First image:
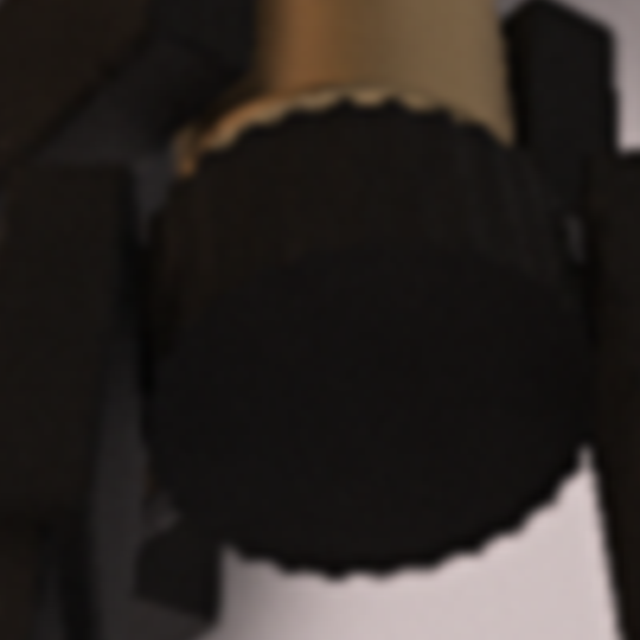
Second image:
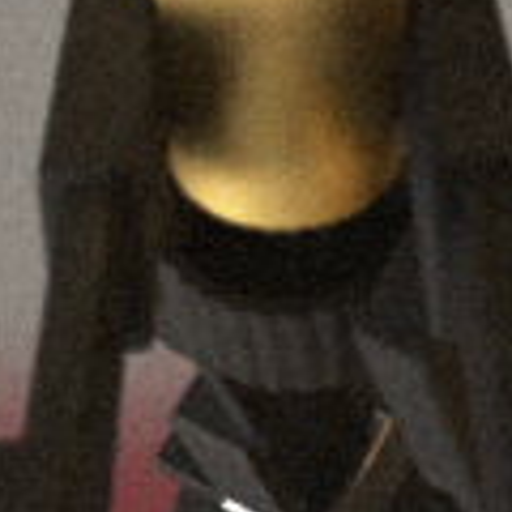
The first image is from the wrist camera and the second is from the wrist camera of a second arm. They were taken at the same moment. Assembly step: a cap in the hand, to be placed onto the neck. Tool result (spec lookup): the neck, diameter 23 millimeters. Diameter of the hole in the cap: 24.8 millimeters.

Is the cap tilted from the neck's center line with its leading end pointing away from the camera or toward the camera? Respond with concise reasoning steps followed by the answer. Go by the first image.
Leading end at [352, 273]
10 mm back along its center line: [368, 375]
If it were straight, that would be at [359, 396]
The difference has a component of 17.6 px toward the camera
At about 9.43 px/mm, that's 17.6 / 9.43 = 1.9 mm
Its tail end leans asin(1.9 / 10) = 11° that way, so its leading end points away from the camera
So: away
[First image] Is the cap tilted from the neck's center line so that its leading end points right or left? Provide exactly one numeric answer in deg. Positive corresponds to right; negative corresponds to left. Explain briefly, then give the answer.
Leading end at [352, 273]
10 mm back along its center line: [368, 375]
If it were straight, that would be at [359, 396]
The difference has a component of 10.7 px right
At about 15.85 px/mm, that's 10.7 / 15.85 = 0.7 mm
Its tail end leans asin(0.7 / 10) = 4° that way, so its leading end points left
So: -4
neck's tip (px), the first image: [348, 203]
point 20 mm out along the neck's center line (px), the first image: [362, 446]
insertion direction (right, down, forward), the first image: [-0.03, -0.76, 0.65]
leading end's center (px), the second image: [288, 194]
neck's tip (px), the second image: [286, 149]
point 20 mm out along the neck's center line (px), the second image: [291, 290]
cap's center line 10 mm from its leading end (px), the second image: [295, 249]
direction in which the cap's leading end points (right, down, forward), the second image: [-0.08, -0.70, -0.71]
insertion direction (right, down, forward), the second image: [-0.02, -0.83, -0.56]
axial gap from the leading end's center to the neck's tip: 6.1 mm
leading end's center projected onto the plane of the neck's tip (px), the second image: [286, 149]
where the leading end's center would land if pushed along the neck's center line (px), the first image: [348, 203]
